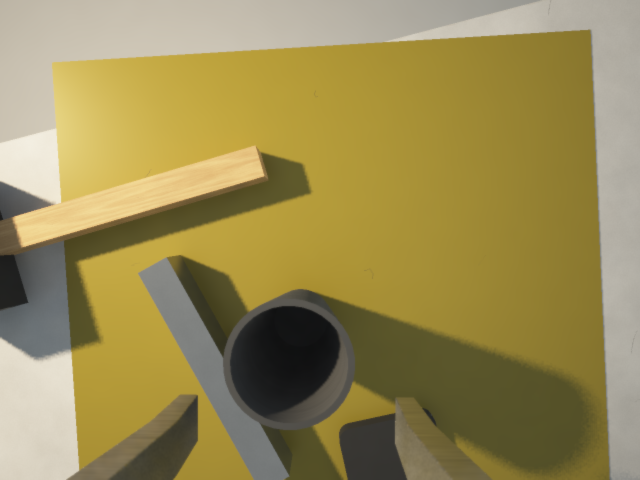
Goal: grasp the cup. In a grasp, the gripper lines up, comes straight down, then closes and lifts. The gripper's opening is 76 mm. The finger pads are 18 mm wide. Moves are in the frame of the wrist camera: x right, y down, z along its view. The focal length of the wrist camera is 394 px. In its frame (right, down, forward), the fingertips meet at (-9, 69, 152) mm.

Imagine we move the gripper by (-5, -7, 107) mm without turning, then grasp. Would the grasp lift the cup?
Yes
